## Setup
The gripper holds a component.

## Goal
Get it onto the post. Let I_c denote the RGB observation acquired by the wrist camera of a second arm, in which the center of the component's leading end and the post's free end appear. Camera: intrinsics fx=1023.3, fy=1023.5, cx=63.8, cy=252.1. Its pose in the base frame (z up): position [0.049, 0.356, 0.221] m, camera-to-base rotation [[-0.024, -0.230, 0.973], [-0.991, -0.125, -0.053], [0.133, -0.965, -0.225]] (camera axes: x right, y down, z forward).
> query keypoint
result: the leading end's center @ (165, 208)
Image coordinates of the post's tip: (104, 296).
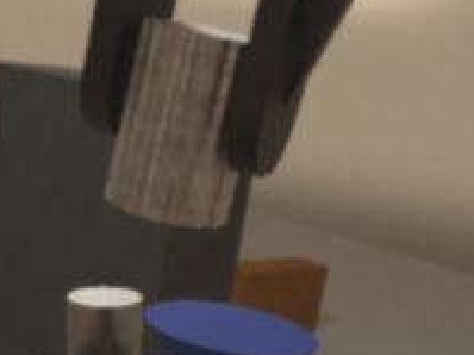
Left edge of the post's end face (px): (68, 296)
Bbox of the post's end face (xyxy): [68, 287, 141, 306]
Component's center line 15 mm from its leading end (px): (194, 79)
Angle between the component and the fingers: 0.0°
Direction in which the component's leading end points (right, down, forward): [-0.19, 0.94, 0.29]
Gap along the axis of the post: 11.6 mm
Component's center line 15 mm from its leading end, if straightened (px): (168, 76)
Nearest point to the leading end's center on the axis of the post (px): (105, 202)
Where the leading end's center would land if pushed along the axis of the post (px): (162, 304)
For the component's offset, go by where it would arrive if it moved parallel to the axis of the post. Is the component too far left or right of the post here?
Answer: right
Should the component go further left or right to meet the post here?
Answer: left
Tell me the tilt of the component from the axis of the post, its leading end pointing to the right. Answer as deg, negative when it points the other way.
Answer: -11.2
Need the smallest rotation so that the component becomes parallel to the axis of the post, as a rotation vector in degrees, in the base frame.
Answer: [-11, 5, 0]
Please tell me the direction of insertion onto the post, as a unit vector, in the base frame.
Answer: [-0.02, -0.13, -0.99]
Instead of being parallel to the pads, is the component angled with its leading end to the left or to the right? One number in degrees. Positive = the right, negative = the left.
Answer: 0.0
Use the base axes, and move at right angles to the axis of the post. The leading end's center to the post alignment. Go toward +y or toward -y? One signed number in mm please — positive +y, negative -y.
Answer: +6.5
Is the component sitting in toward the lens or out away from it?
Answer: in
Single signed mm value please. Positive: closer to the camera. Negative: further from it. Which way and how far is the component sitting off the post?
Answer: 3.2
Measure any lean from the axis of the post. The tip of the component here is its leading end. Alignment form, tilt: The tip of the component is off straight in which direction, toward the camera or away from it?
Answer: The tip is off straight by 3.9° away from the camera.
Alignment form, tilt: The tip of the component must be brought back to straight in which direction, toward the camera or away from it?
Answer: The tip must be brought back 3.9° toward the camera.
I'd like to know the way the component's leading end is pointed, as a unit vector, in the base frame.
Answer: [0.07, 0.06, -1.00]
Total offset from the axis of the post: 7.6 mm
